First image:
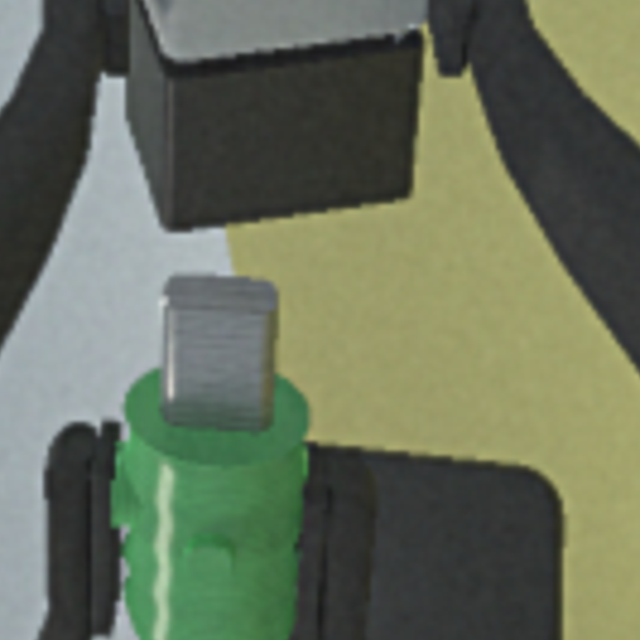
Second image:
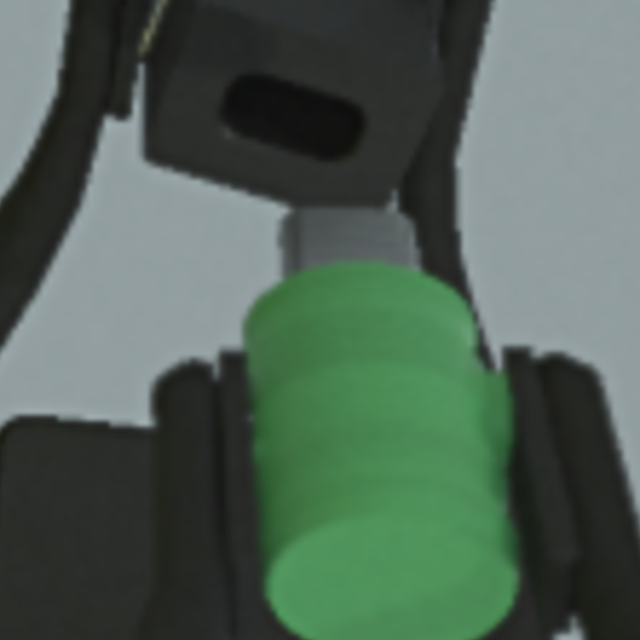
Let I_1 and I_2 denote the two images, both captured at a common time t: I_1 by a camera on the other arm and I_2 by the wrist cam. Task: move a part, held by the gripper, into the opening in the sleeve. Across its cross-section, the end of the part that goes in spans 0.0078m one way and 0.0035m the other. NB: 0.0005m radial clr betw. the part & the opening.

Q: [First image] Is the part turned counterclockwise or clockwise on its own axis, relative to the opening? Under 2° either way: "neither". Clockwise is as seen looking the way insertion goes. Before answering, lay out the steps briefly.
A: Across its tip, its midline runs from (162, 289) to (279, 297)
Matched to the opening, that would run from (163, 302) to (277, 285)
So it's rolled about 17° counterclockwise
Answer: counterclockwise
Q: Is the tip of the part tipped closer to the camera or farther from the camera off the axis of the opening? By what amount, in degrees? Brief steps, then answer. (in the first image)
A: Tip at (220, 293)
30 mm back along its center line: (211, 597)
If it were straight, that would be at (211, 597)
The difference has a component of 0.0 px farther from the camera
At about 11.54 px/mm, that's 0.0 / 11.54 = 0.0 mm
Its rear end leans asin(0.0 / 30) = 0° that way
Answer: 0°
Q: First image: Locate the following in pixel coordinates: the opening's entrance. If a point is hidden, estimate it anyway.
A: (265, 154)
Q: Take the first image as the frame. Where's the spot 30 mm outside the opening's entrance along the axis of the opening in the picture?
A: (251, 481)
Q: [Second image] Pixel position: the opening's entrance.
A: (292, 120)
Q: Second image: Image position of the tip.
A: (344, 232)
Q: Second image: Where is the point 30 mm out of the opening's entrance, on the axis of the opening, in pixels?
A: (322, 403)
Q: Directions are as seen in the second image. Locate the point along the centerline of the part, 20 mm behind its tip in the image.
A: (371, 435)
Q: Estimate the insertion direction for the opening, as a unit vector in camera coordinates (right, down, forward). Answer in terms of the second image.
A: [0.00, -0.53, 0.85]
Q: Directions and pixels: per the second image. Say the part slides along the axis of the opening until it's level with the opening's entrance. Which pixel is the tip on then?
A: (331, 136)
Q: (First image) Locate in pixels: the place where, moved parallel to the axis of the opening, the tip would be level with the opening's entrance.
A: (225, 162)
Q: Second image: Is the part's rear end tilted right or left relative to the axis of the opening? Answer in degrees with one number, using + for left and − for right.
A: 0
